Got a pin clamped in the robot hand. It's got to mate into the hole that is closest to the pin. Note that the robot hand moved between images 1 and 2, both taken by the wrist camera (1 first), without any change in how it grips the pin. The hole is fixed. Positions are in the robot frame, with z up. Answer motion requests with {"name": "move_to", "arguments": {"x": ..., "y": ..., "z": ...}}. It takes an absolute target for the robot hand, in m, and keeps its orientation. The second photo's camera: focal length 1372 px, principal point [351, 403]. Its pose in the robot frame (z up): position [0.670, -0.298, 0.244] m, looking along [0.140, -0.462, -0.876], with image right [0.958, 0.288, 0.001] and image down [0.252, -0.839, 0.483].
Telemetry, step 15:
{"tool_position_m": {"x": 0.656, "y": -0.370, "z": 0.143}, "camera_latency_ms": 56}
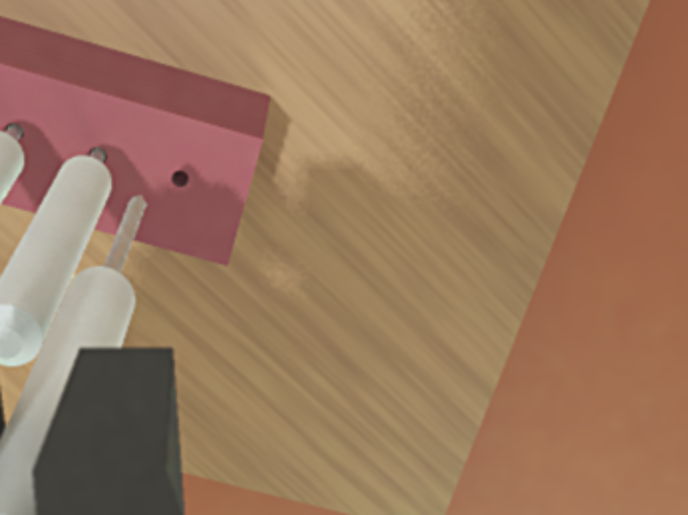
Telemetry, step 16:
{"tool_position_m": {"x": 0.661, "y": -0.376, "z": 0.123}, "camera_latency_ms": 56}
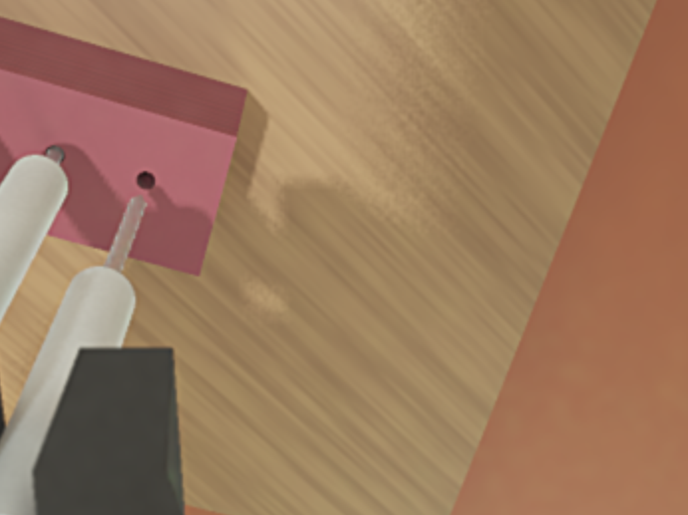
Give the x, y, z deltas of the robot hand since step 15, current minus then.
{"x": 0.005, "y": -0.006, "z": -0.020}
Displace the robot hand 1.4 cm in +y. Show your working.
Now at {"x": 0.661, "y": -0.376, "z": 0.123}
Move by {"x": 0.000, "y": 0.014, "z": 0.000}
x: 0.661 + 0.000 = 0.661
y: -0.376 + 0.014 = -0.362
z: 0.123 + 0.000 = 0.123
=> {"name": "move_to", "arguments": {"x": 0.661, "y": -0.362, "z": 0.123}}
